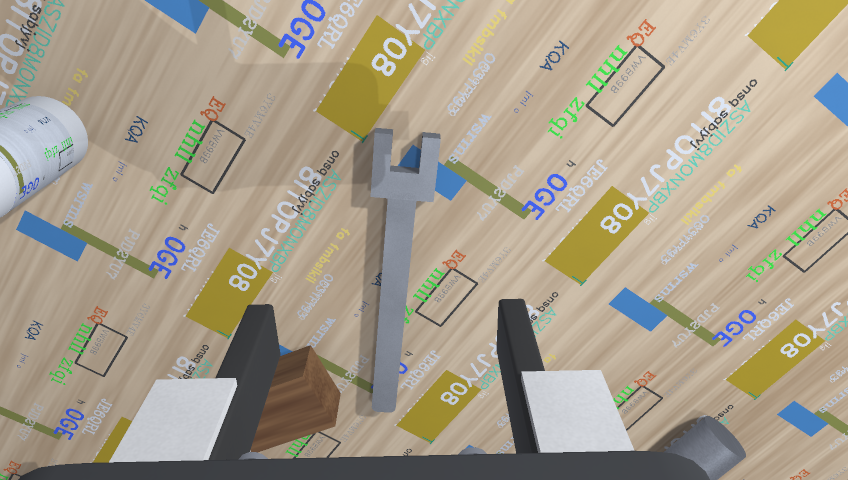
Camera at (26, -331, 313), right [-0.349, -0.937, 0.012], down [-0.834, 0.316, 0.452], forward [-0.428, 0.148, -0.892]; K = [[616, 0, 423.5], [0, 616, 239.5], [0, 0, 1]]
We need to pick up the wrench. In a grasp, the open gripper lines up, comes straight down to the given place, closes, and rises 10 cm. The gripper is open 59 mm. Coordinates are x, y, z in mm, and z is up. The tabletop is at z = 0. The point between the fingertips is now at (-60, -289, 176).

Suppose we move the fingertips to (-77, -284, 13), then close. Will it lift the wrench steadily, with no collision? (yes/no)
no
